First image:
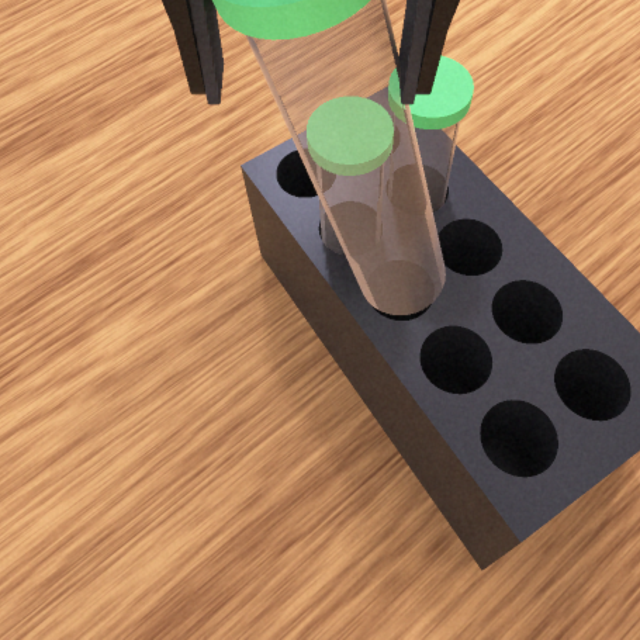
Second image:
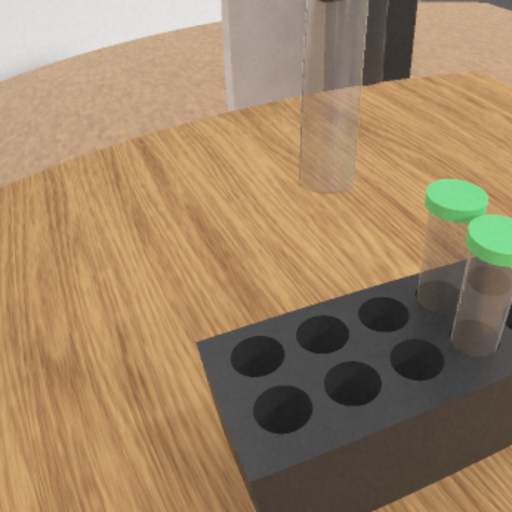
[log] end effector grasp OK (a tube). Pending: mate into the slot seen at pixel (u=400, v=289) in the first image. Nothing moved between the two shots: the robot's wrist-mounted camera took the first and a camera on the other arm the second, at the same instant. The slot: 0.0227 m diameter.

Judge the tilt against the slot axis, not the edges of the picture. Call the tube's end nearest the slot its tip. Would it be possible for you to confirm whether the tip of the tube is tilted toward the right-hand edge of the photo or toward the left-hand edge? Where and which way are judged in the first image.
It is tilted toward the right-hand edge.

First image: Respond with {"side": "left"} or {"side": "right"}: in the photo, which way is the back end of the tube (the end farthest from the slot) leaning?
{"side": "left"}

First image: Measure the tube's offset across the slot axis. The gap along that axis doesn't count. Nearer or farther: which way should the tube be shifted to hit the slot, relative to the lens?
Farther

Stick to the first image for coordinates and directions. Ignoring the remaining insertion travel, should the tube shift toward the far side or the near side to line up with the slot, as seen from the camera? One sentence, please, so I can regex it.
It should shift toward the far side.
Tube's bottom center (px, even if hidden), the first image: [402, 277]
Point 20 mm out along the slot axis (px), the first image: [403, 261]
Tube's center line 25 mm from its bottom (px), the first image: [385, 225]
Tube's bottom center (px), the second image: [326, 185]
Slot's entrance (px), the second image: [383, 314]
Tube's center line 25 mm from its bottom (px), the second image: [329, 121]
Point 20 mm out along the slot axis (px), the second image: [386, 279]
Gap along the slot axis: 59.5 mm
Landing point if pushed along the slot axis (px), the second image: [327, 301]
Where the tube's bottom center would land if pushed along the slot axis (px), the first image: [391, 364]

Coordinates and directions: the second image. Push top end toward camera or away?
toward

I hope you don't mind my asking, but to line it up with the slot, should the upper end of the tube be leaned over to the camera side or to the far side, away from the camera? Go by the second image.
Camera side

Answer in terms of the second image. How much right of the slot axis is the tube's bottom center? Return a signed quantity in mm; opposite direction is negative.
-25.3

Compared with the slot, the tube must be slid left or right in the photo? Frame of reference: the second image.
Right

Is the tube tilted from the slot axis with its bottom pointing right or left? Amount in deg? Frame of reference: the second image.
Left, 1°
